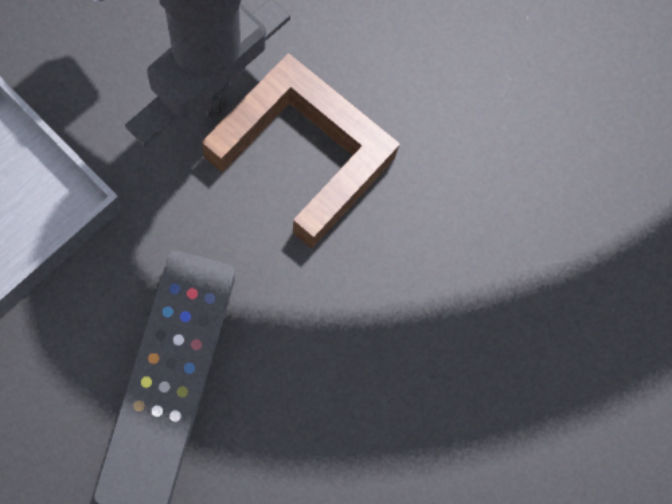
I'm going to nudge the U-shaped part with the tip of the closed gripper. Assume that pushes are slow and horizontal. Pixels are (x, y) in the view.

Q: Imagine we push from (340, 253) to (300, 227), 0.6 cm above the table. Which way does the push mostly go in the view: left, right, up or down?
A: left

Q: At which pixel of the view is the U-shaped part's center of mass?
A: (309, 141)

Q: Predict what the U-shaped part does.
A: It slides, and turns clockwise by about 15° (seen from above).
